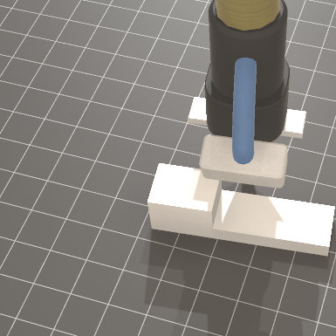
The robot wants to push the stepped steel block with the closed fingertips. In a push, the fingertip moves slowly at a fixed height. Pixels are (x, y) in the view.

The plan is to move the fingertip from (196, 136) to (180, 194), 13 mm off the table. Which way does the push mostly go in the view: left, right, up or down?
down

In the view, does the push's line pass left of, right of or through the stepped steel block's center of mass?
Left of it

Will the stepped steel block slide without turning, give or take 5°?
No
